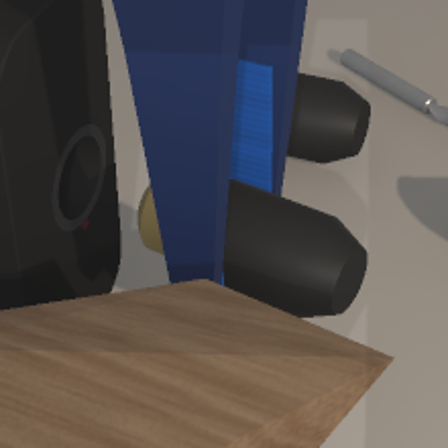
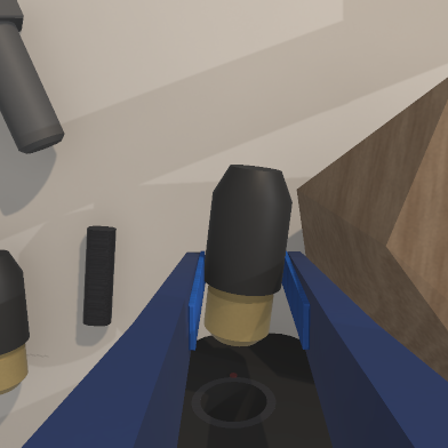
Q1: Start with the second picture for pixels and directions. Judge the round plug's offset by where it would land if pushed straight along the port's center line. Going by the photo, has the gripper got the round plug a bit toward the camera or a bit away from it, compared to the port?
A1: A bit away from the camera, 1 mm.
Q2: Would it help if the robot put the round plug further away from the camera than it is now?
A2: No
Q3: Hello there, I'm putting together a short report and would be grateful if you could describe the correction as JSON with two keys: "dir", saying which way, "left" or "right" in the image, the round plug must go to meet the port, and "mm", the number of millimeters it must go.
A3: {"dir": "left", "mm": 1}
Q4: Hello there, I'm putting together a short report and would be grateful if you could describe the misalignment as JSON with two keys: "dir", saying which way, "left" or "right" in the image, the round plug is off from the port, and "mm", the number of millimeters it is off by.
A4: {"dir": "right", "mm": 1}
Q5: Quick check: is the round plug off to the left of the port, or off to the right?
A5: It's off to the right.
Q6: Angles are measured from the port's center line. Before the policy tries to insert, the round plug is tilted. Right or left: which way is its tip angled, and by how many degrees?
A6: Left, 8 degrees
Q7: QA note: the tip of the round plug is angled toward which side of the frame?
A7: Left
